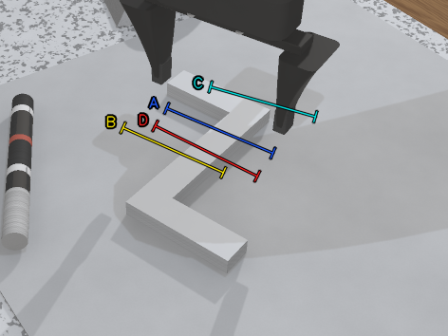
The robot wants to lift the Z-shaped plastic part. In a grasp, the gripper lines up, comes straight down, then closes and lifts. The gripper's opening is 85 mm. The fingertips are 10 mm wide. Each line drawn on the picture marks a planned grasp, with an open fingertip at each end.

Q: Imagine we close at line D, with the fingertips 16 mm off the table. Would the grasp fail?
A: Yes
